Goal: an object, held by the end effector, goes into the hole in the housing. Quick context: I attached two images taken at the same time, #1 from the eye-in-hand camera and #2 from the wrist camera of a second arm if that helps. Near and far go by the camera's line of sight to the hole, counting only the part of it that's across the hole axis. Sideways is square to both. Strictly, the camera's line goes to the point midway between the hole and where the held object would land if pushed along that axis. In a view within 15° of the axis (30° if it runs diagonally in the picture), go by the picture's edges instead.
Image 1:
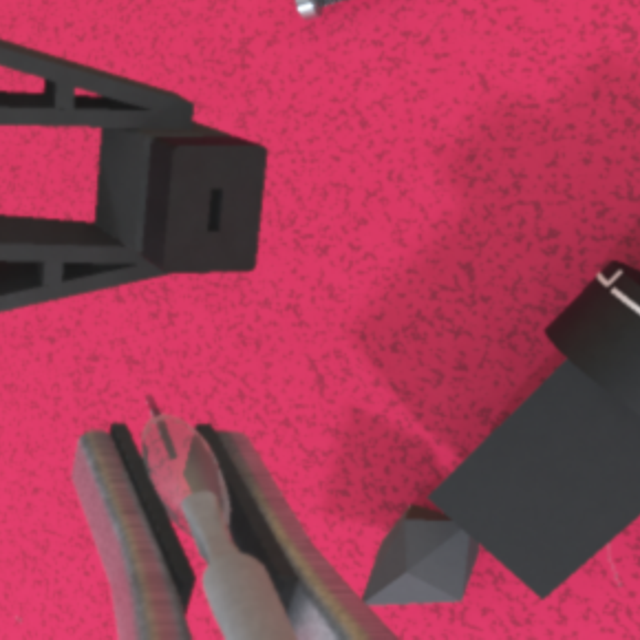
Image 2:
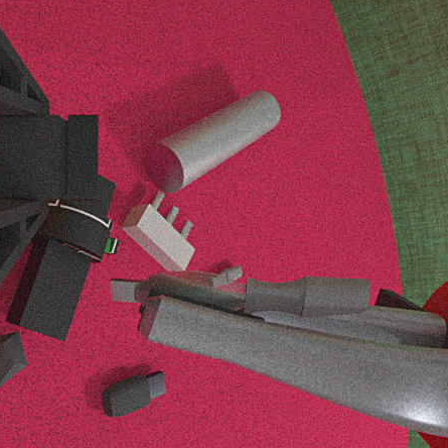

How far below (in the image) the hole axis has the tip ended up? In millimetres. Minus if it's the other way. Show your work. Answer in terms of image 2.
Tip at [111, 289], hole at [98, 157]
Gap along the axis ≈ 3.3 mm
Pushed straight in, it lands at [95, 289]
Its miss has a component of 132.2 px toward the bottom of the picture
Scale that way ≈ 4.77 px/mm
Offset = 132.2 / 4.77 = 27.7 mm
So: +27.7
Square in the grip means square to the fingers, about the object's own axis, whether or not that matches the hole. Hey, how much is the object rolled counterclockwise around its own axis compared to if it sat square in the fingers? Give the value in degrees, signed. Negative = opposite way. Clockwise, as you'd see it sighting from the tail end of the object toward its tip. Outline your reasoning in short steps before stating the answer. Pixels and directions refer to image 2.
Across its tip, its midline runs from [110, 279] to [112, 299]
Square in the fingers, that would run from [111, 277] to [111, 301]
So it's rolled about 23° counterclockwise
So: +23
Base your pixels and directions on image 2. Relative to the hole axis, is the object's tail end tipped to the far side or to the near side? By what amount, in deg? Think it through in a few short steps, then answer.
If it were straight, the object would be seen about 92° from end-on
It's seen about 77° from end-on
Its tail end leans 92 - 77 = 15° to the near side, so its tip points to the far side
So: 15° to the near side
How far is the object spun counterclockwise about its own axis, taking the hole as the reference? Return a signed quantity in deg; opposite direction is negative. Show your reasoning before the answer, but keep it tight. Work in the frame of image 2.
Across its tip, its midline runs from [110, 279] to [112, 299]
Matched to the hole, that would run from [111, 277] to [111, 301]
So it's rolled about 23° counterclockwise
So: +23
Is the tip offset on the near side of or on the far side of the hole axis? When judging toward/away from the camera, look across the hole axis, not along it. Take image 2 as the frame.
near side
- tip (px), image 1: [153, 411]
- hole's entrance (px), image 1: [215, 210]
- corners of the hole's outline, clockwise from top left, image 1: [211, 188], [223, 188], [219, 231], [207, 231]
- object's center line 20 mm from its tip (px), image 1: [191, 490]
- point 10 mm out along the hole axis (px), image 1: [258, 231]
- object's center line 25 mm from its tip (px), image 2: [234, 296]
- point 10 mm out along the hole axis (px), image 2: [144, 158]
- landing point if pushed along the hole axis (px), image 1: [142, 399]
